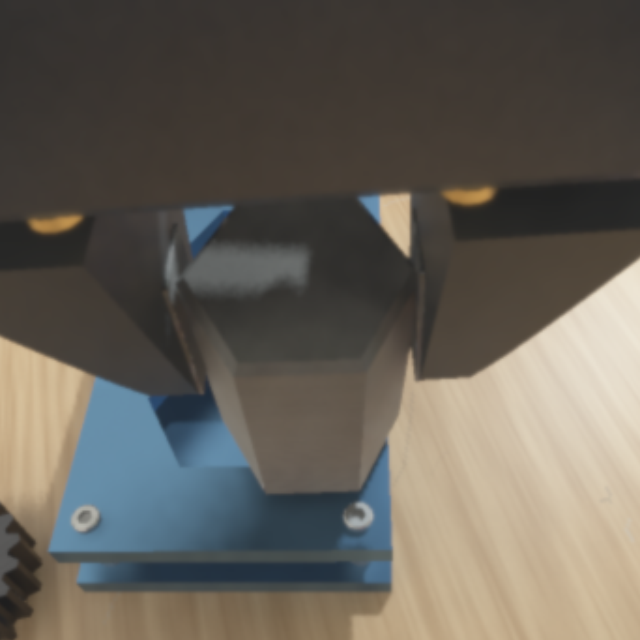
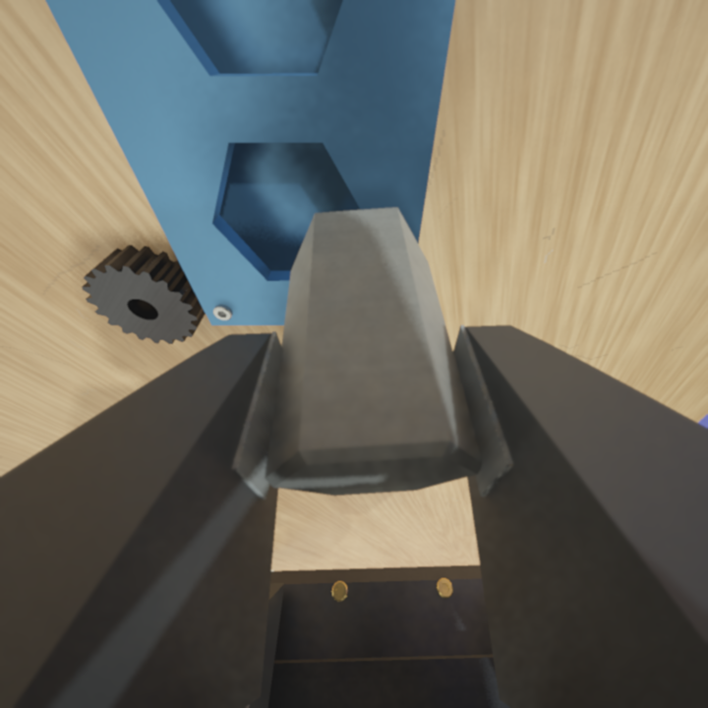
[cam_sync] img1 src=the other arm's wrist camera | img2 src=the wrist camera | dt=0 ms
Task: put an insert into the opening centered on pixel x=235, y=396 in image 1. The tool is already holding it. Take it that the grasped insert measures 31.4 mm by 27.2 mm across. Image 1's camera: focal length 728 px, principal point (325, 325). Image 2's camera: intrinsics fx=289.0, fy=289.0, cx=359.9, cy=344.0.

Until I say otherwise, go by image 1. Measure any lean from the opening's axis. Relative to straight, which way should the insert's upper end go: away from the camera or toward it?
Its upper end should go away from the camera.

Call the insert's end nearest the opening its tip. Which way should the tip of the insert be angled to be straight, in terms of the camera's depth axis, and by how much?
Toward the camera, 9°

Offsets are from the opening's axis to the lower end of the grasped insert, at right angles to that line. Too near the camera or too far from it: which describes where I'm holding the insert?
Too near the camera.

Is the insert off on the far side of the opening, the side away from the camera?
No

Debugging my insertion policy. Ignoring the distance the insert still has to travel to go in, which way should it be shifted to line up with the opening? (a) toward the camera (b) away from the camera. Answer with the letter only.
b

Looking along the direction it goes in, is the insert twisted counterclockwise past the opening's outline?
Yes.

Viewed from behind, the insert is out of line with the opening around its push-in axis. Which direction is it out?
Counterclockwise

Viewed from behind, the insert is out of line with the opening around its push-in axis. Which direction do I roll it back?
Clockwise

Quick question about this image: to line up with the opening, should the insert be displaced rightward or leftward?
It should be displaced leftward.
